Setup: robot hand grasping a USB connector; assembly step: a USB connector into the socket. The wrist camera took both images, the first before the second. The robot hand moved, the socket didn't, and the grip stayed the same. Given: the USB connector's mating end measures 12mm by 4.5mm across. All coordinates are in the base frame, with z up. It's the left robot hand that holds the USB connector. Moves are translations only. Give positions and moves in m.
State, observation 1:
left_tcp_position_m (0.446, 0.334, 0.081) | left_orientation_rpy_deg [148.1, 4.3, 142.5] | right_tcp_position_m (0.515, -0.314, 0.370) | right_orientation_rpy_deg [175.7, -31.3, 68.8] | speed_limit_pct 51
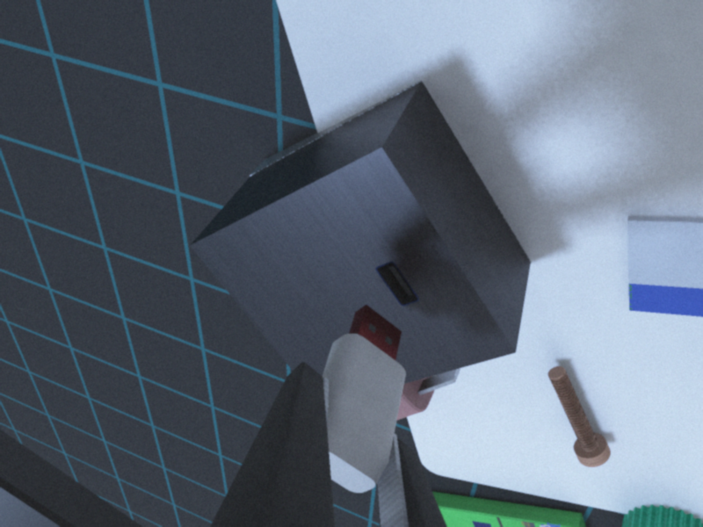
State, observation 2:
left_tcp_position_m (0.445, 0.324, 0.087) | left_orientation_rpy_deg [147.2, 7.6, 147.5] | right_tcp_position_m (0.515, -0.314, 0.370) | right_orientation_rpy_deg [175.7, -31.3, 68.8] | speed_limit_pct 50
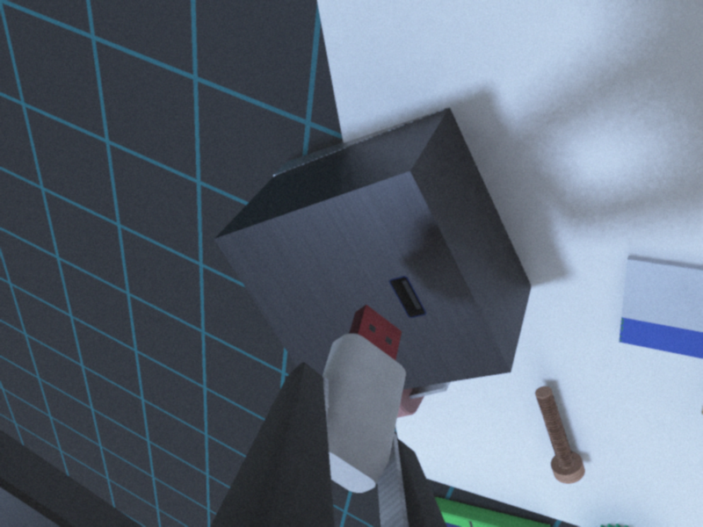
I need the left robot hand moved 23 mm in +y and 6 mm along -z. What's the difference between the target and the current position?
(0.000, 0.023, -0.006)
